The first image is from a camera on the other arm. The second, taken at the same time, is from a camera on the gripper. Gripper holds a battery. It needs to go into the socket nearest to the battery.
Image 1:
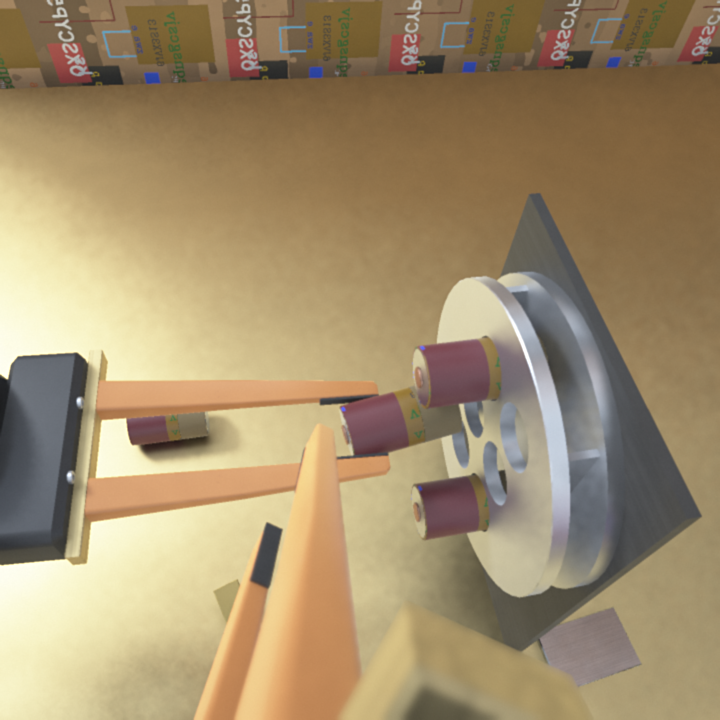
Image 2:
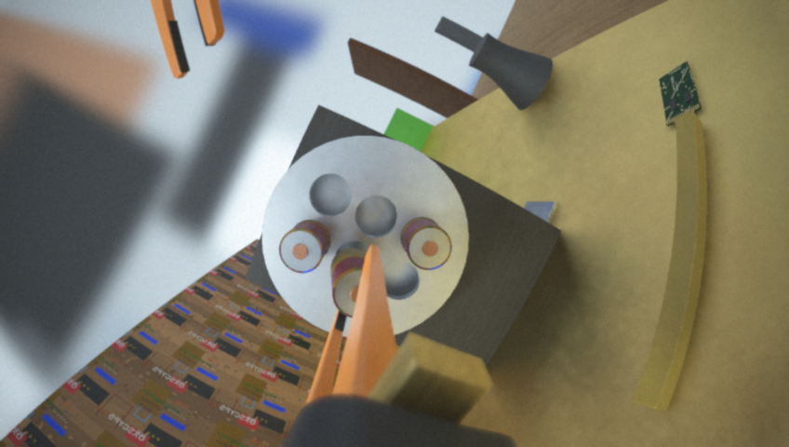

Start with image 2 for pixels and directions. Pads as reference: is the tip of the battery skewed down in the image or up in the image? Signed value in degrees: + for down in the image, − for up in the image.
9.1
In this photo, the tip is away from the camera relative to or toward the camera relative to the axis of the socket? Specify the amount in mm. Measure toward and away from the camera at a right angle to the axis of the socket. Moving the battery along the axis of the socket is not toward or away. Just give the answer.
away, 2.1 mm
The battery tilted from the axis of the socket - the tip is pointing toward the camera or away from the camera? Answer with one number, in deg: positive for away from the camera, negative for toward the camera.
3.9
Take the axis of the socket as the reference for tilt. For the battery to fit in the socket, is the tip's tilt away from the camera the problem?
Yes
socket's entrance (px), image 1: (473, 408)
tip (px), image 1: (452, 404)
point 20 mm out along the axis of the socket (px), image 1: (430, 413)
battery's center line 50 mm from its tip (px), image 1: (346, 434)
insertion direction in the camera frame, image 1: [0.98, -0.12, 0.15]
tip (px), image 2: (351, 268)
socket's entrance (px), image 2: (355, 261)
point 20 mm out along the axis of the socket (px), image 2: (353, 270)
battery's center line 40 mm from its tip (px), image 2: (357, 287)
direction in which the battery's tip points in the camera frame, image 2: [-0.19, -0.10, 0.98]
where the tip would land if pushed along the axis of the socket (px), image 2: (351, 264)
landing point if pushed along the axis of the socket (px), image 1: (472, 401)
